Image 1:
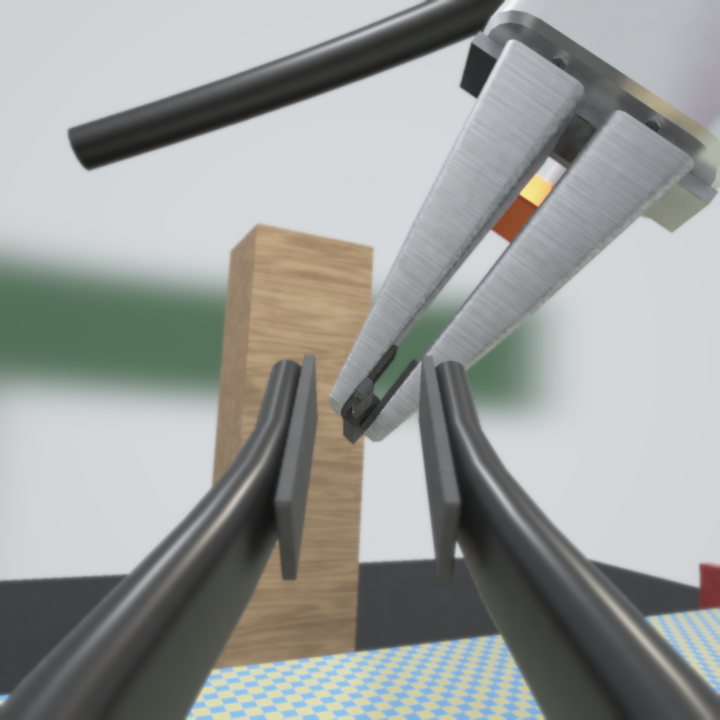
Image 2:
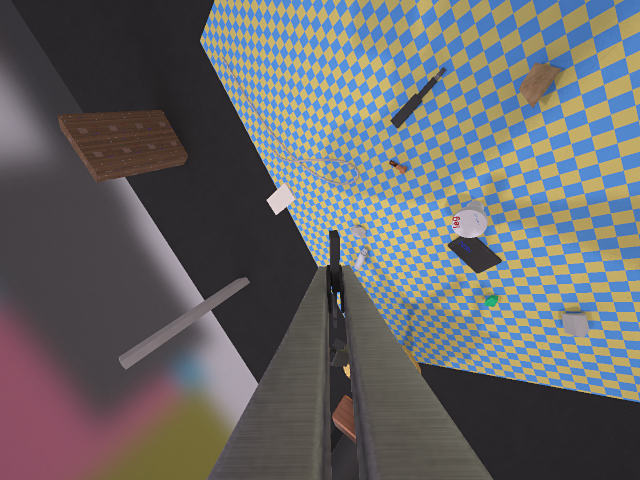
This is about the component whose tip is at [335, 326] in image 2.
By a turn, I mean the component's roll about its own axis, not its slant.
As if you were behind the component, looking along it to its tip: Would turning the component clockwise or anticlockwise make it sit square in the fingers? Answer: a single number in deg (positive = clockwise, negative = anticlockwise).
5
